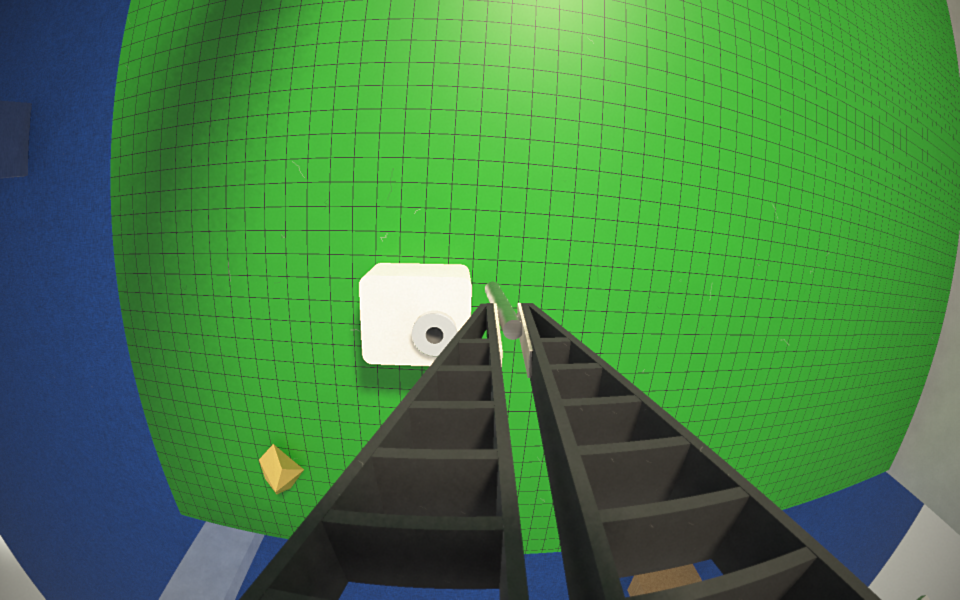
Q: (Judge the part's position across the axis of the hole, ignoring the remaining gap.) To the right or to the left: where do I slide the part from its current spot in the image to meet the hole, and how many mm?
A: To the left, 23 mm
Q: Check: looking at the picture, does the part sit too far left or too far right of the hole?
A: Too far right
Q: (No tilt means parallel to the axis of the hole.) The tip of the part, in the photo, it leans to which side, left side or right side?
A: left
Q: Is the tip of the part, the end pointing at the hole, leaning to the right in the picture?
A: No
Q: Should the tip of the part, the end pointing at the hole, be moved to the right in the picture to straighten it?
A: Yes
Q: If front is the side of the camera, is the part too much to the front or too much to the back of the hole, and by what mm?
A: Too much to the front, 20 mm.
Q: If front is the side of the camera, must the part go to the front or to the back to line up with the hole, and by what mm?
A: To the back, 20 mm.
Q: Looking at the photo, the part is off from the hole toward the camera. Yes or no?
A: Yes
